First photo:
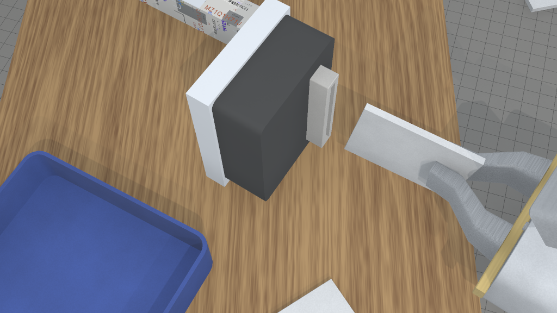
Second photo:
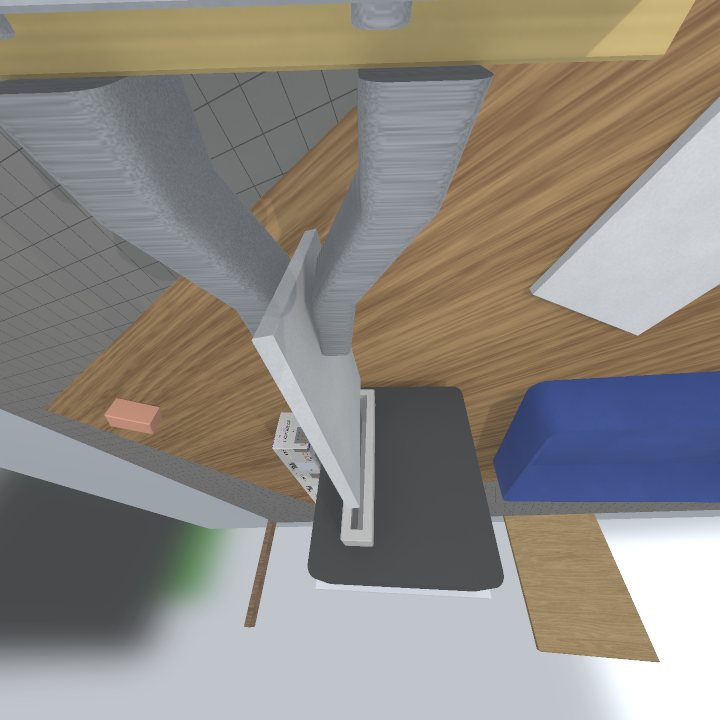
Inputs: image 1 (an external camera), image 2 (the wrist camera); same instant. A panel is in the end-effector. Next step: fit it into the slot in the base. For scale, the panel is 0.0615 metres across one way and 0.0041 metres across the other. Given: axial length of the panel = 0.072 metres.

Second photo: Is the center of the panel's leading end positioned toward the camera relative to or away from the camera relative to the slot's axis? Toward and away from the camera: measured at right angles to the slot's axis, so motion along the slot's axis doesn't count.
Away
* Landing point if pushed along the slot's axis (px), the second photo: [358, 447]

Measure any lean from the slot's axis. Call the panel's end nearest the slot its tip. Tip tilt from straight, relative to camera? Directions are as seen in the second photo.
10° toward the camera.

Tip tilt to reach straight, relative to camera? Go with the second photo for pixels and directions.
10° away from the camera.
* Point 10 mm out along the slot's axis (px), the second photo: [358, 442]
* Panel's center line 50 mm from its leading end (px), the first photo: [430, 163]

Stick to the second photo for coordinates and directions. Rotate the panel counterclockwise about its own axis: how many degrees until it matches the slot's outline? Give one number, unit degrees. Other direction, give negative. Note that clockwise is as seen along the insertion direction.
-4

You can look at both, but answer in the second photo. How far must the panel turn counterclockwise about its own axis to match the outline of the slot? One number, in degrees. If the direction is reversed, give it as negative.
-4
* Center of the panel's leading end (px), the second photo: [355, 430]
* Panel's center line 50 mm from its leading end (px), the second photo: [319, 334]
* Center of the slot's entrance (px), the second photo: [360, 451]
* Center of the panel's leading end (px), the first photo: [354, 127]
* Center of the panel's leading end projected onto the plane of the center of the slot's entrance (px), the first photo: [330, 114]
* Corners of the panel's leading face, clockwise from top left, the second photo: [352, 379], [360, 378], [359, 507], [347, 508]
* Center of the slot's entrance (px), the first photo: [329, 113]
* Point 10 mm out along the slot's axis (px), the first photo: [344, 121]
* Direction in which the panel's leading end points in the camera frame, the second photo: [0.21, 0.74, 0.64]

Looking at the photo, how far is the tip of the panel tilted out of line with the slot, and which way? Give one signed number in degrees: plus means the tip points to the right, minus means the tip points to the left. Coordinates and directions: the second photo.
6°

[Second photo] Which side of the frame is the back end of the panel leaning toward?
Left
